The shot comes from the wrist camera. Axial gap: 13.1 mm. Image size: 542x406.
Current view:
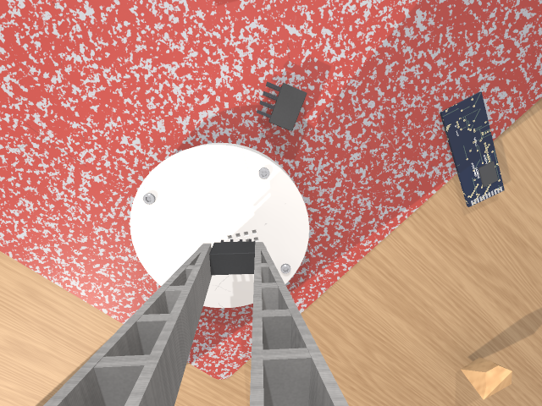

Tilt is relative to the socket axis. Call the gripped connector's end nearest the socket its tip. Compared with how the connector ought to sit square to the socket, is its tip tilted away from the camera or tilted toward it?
Away from the camera
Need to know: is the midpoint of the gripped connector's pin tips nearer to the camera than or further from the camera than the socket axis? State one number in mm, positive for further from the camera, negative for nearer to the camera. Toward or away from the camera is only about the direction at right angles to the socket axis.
-2
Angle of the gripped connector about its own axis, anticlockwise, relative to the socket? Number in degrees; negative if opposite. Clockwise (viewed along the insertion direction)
-12
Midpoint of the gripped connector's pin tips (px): x=236, y=244
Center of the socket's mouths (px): x=243, y=238
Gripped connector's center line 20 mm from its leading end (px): x=233, y=261
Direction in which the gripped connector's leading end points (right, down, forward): [-0.05, -0.25, 0.97]
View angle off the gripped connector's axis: 24 deg
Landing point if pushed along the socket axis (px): x=238, y=235
